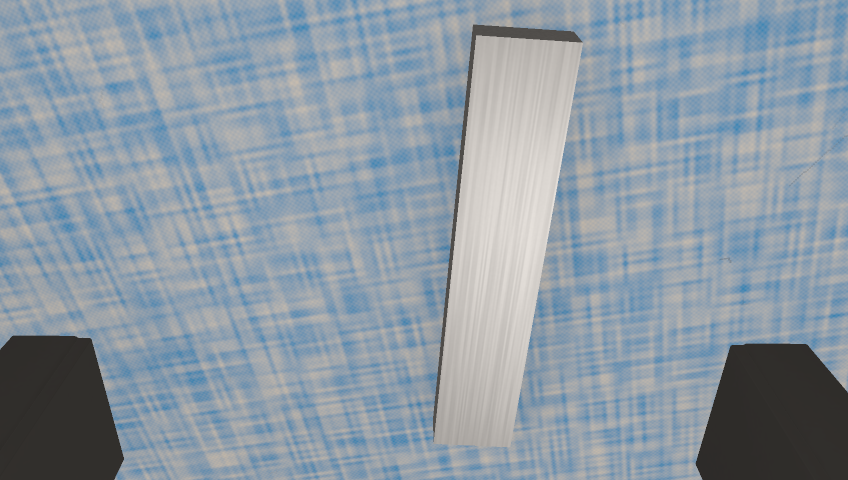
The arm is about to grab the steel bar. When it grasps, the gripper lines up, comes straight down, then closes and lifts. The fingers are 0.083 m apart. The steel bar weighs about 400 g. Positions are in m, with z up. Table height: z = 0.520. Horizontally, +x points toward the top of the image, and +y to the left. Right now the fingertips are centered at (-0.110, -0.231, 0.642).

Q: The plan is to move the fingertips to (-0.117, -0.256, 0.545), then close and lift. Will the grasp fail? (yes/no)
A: yes

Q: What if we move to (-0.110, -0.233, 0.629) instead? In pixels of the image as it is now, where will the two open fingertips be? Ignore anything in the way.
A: (154, 339) and (689, 345)
